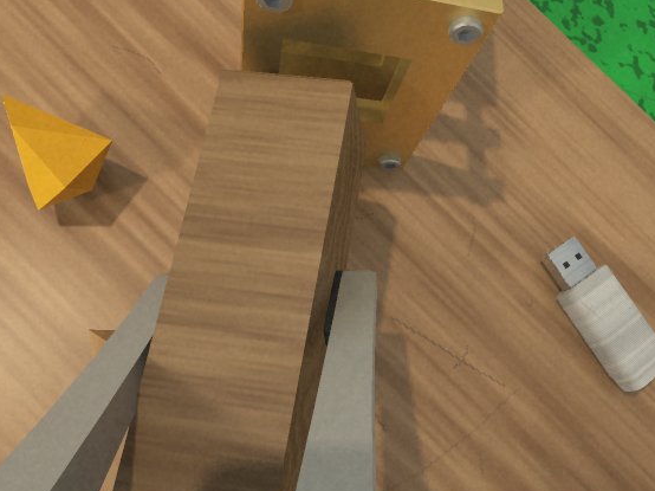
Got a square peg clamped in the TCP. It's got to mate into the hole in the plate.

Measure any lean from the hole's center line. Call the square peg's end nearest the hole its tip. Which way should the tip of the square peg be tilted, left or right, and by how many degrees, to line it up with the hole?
Left, 8.5 degrees
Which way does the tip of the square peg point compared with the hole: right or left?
Right
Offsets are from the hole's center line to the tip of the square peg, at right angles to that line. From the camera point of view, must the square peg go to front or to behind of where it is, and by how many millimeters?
To behind, 1.0 mm
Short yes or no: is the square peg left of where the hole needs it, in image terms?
Yes
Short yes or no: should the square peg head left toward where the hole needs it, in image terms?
No
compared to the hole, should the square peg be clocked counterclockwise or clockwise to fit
clockwise
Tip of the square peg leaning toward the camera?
Yes
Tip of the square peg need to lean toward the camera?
No
